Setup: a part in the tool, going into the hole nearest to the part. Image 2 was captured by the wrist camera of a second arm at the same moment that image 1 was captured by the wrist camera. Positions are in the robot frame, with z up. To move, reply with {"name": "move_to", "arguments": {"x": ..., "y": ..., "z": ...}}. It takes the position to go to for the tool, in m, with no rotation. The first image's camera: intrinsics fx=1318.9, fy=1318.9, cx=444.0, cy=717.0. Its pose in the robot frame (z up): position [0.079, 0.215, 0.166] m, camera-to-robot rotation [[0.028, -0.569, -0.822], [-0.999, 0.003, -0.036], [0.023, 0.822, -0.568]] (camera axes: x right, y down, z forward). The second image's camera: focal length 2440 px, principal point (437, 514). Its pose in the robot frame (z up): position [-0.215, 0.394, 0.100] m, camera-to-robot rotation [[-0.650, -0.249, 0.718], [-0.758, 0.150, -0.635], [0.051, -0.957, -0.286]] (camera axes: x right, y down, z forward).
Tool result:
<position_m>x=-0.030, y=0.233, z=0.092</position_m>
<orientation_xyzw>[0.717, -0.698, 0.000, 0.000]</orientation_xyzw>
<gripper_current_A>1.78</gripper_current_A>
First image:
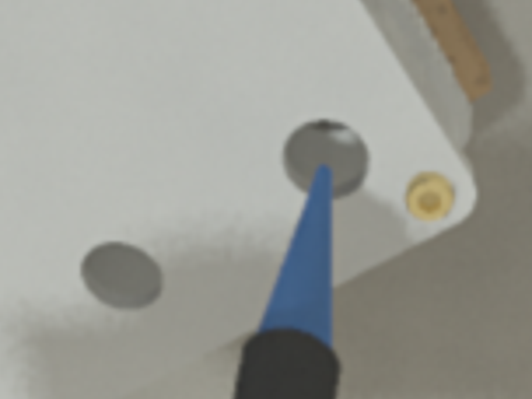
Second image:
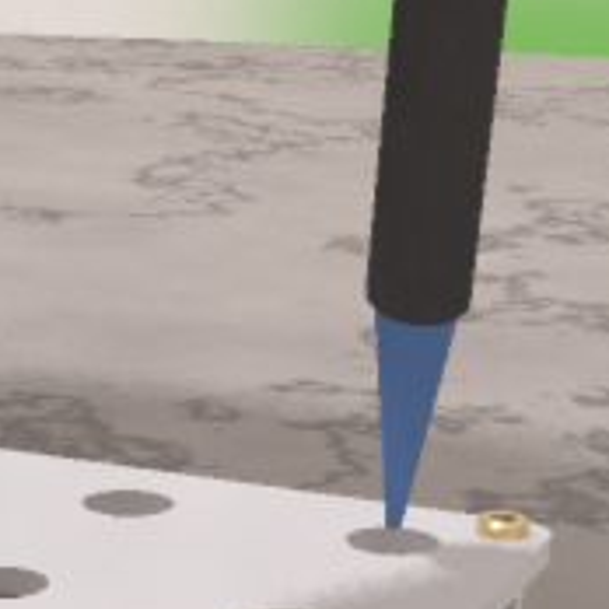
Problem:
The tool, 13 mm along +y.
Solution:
{"name": "move_to", "arguments": {"x": -0.030, "y": 0.246, "z": 0.092}}
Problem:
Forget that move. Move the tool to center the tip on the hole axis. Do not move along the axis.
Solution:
{"name": "move_to", "arguments": {"x": -0.030, "y": 0.233, "z": 0.092}}
